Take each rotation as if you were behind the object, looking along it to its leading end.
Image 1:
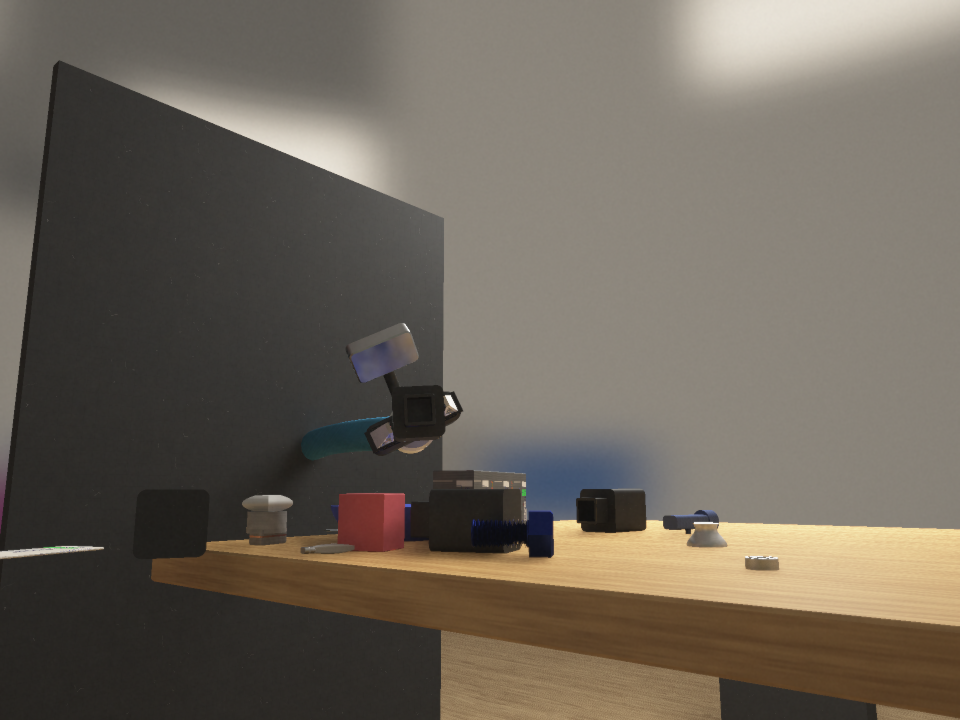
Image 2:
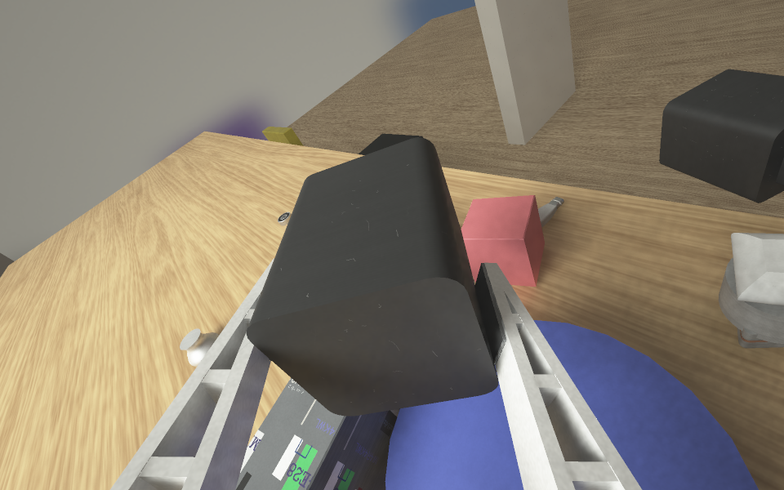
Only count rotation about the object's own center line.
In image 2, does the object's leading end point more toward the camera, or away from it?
Away

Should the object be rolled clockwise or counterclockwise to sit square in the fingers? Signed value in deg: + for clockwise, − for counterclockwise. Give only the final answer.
22

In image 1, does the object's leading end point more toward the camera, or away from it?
Toward
